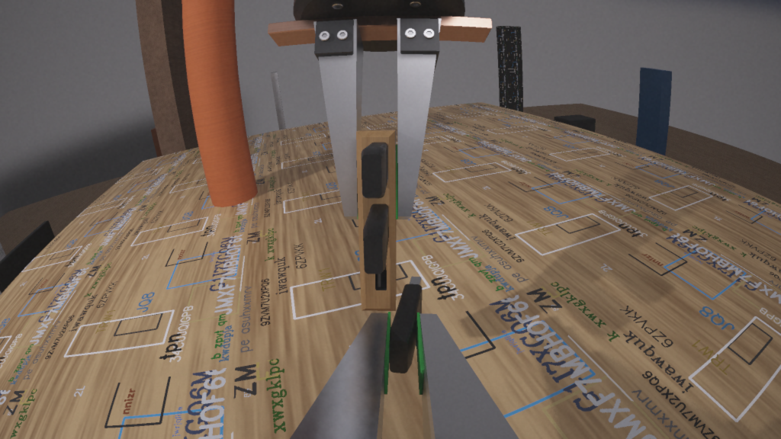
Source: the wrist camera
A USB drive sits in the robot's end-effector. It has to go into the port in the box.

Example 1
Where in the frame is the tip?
[416, 288]
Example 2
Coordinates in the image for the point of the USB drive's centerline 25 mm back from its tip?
[409, 316]
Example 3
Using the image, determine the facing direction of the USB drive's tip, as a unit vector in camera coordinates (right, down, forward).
[0.17, -0.26, 0.95]
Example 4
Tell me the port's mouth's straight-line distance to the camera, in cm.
16.8 cm
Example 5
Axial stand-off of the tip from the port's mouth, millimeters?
1.3 mm
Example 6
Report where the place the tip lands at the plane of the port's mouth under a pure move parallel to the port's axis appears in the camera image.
[416, 287]
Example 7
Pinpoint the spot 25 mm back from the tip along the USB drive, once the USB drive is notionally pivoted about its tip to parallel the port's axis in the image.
[418, 316]
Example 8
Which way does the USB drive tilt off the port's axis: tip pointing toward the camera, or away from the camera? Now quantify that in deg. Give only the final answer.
1° toward
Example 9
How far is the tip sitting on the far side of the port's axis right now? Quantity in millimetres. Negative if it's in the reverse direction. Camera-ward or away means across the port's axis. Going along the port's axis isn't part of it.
4.5
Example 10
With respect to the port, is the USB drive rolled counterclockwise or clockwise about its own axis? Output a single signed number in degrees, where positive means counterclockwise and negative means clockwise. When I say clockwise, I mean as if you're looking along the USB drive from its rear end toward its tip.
0
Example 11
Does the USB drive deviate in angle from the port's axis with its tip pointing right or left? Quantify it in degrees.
8° right
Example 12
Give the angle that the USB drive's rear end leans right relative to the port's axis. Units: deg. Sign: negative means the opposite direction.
-8
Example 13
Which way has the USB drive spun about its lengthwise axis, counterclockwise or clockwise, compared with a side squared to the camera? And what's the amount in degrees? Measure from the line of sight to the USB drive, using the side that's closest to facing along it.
12° counterclockwise
